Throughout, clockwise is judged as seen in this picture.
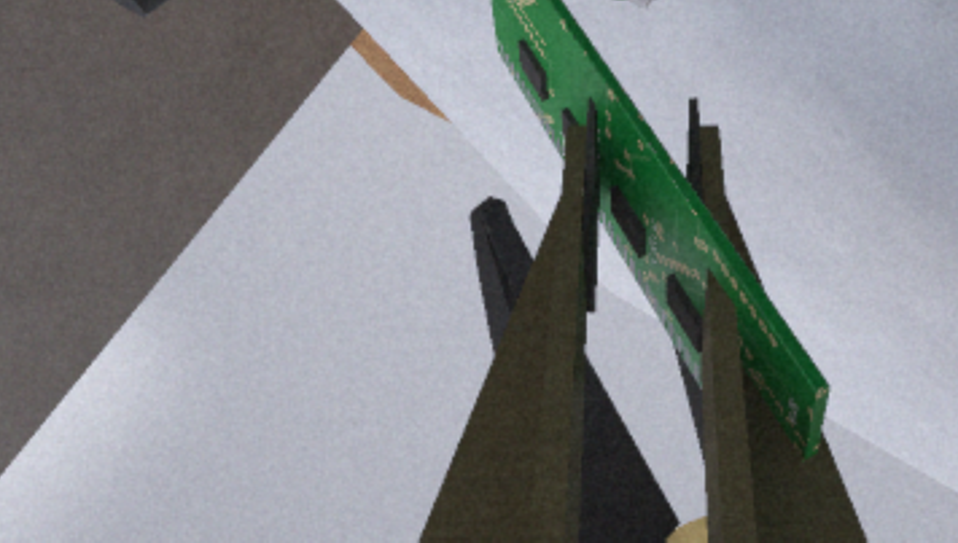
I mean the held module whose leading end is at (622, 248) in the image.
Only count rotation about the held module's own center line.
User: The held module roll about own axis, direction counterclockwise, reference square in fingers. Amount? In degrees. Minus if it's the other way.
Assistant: 29
